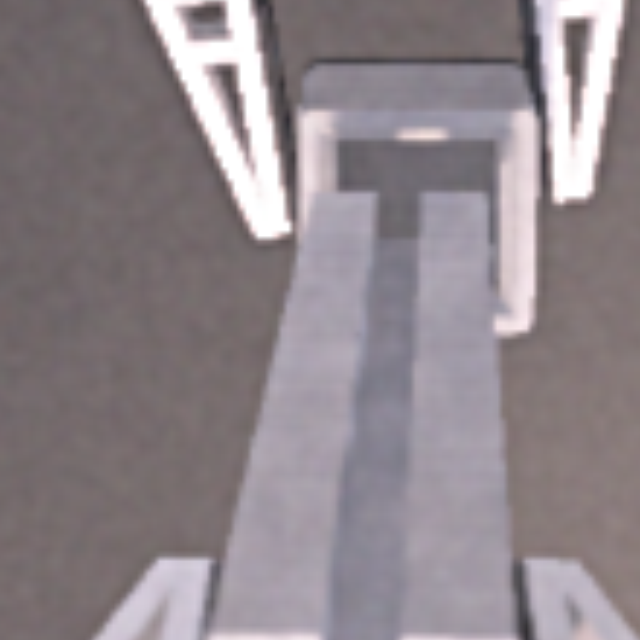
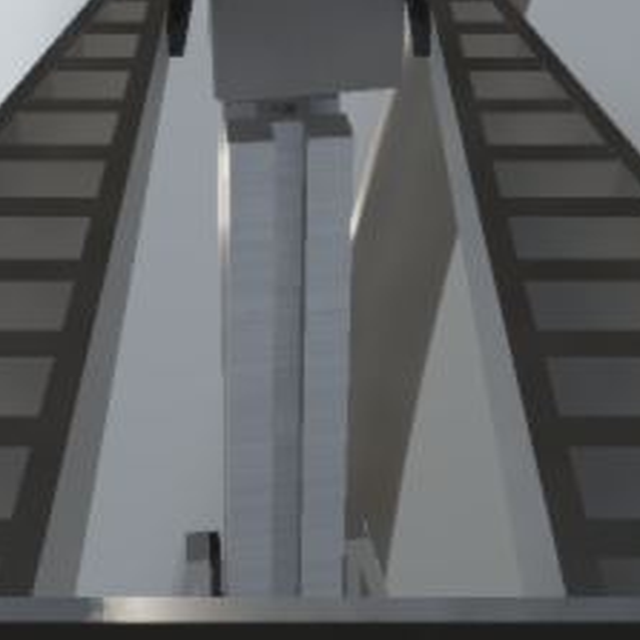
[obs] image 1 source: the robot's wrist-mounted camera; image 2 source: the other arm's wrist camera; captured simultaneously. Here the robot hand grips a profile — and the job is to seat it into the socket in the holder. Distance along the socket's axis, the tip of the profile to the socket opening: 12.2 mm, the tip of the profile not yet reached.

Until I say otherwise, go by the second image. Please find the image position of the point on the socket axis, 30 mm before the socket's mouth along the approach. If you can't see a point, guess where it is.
(301,207)
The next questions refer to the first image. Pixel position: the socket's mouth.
(417,223)
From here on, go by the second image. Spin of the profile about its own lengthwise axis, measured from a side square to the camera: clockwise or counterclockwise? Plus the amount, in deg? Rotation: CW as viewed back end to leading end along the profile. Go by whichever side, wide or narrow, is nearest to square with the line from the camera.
7 degrees clockwise
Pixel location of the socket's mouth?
(298,47)
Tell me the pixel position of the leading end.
(283,108)
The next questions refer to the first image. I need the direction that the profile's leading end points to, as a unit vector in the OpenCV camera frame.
[0.05, -0.30, 0.95]
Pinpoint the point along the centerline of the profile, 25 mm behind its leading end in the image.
(393,343)
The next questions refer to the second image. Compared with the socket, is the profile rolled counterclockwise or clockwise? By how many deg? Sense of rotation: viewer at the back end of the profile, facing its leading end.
0 degrees
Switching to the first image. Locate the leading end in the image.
(399,275)
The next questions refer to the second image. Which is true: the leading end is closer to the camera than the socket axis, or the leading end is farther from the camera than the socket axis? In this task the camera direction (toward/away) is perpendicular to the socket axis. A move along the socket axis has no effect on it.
Farther
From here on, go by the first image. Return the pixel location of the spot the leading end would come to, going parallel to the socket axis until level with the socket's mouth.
(397,240)
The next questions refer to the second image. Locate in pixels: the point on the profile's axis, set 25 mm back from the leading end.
(282,242)
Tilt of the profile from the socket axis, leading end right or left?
Right
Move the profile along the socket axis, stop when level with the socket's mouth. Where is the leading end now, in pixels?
(282,42)
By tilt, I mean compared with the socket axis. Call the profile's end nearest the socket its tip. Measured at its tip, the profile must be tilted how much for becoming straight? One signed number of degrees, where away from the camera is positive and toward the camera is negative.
-4°
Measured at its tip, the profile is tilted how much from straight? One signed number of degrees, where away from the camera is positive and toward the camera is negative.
+4°
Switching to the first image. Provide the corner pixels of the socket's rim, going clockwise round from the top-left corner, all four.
(333,143), (503,143), (499,301), (334,301)
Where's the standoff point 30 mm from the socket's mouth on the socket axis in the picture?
(423,312)
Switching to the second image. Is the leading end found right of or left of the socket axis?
Left
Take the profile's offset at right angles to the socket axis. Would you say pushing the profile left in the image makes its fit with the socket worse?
Yes
